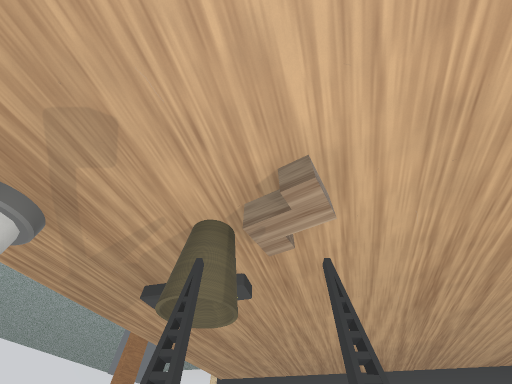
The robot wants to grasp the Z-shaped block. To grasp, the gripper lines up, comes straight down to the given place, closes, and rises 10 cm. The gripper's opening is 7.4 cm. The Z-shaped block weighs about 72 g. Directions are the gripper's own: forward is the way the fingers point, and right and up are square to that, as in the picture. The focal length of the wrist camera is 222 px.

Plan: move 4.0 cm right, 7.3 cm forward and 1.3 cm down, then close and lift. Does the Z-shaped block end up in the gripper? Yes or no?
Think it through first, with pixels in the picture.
Open fingertips: [265, 198] and [348, 197]
Their height above the table: 1.7 cm
Way in: clear.
The fingers overlap it by 1.5 cm from their tips.
Width at the pads: 4.3 cm
Once gripped, the pads press on it about 30° from head-on.
Weight: about 72 g
Center of mass: [286, 210], 2.2 cm horizontally from the middle of where it's gripped
The pads can hold that.
Answer: Yes

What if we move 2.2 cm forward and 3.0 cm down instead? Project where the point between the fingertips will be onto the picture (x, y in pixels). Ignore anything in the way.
[262, 257]

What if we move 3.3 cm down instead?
[262, 287]

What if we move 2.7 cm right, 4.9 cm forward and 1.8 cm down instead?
[294, 221]

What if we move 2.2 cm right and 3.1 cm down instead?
[294, 285]

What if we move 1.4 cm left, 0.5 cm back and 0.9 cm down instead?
[240, 276]

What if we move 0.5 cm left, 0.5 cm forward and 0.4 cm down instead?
[254, 256]

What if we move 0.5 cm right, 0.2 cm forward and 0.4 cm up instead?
[270, 254]
